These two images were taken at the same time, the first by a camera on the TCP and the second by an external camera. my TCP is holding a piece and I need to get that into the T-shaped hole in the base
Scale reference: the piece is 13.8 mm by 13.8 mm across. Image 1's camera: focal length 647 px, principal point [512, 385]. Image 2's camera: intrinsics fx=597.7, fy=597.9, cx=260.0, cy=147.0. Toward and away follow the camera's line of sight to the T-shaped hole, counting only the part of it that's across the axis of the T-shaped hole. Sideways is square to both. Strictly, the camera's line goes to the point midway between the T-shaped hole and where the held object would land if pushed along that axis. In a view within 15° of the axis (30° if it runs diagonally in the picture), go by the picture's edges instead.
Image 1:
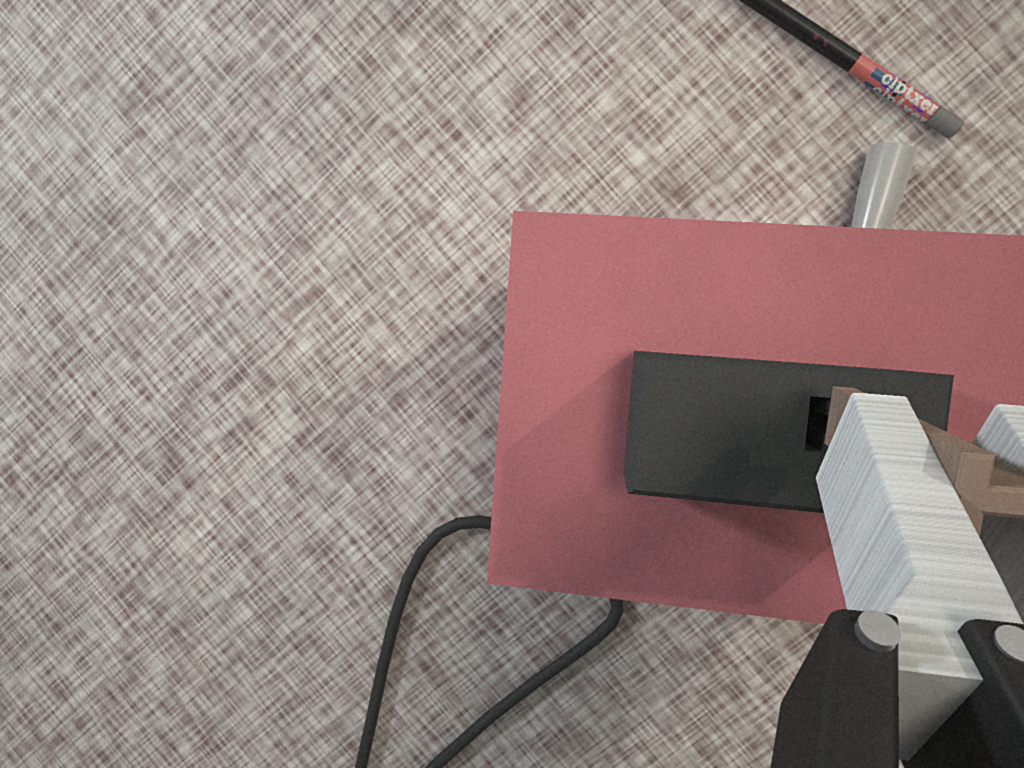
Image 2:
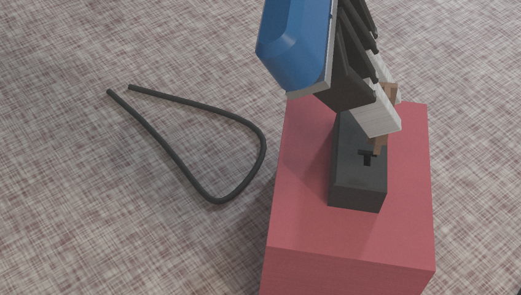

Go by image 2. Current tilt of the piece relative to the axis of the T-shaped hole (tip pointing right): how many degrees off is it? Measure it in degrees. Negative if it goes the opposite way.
6

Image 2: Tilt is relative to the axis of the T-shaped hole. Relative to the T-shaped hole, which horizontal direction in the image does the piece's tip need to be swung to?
Left

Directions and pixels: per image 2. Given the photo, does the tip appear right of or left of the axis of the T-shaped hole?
Right

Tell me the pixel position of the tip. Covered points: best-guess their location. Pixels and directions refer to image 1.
[858, 416]

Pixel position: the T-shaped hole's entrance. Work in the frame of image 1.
[836, 426]

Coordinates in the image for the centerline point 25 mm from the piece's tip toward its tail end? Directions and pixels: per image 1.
[905, 444]

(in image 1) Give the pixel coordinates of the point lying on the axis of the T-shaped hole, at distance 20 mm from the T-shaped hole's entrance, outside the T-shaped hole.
[869, 437]

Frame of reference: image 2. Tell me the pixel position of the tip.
[376, 147]

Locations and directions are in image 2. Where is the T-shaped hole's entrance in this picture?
[367, 158]

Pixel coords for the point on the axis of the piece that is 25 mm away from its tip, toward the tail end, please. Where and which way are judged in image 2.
[380, 124]

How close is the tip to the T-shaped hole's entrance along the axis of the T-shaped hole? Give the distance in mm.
13.1 mm

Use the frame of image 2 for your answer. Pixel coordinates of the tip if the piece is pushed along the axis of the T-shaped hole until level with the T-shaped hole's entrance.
[372, 158]

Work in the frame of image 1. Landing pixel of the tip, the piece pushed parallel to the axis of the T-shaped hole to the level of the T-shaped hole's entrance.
[837, 410]
